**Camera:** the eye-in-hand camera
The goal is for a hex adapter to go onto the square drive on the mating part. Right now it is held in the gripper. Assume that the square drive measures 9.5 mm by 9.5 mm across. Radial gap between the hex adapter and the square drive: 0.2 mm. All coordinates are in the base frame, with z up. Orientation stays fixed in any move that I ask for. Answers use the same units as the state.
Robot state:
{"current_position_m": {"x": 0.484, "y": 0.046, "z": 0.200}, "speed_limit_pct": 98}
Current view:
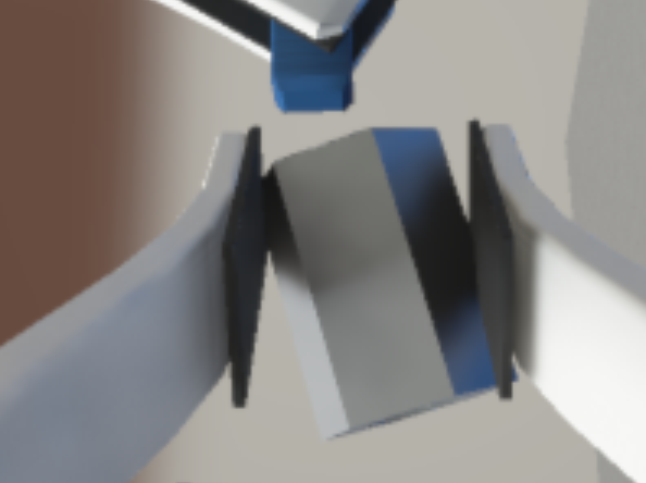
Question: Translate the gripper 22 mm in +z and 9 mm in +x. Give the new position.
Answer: {"x": 0.493, "y": 0.046, "z": 0.222}
